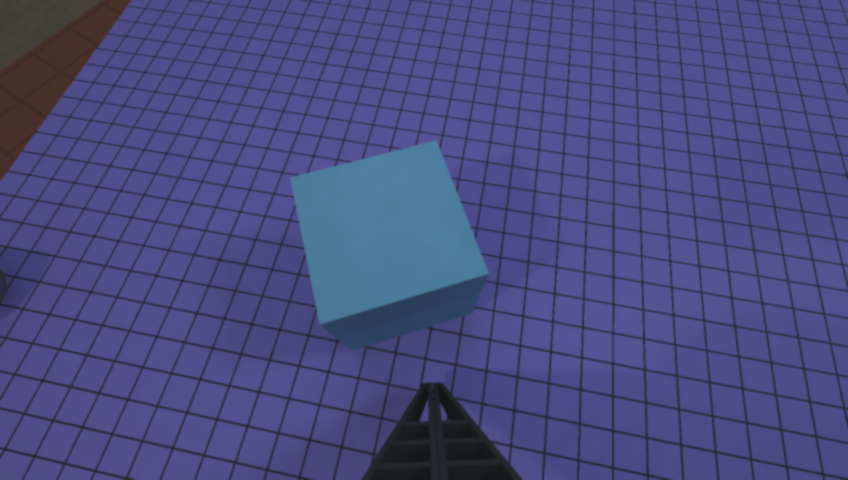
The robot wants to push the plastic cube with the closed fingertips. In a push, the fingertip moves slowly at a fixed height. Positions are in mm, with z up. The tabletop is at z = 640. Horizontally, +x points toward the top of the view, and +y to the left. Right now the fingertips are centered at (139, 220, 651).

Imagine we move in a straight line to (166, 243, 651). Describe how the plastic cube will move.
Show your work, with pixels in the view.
The push goes from (432, 390) to (369, 314).
In the view, it goes mostly up.
The center of mass is at (390, 253). Projected to the push's height, it's at (393, 266).
The push's line passes left of the center of mass.
Pushing up, left of the center of mass, turns it clockwise.
Answer: It slides, and turns clockwise by about 15° (seen from above).
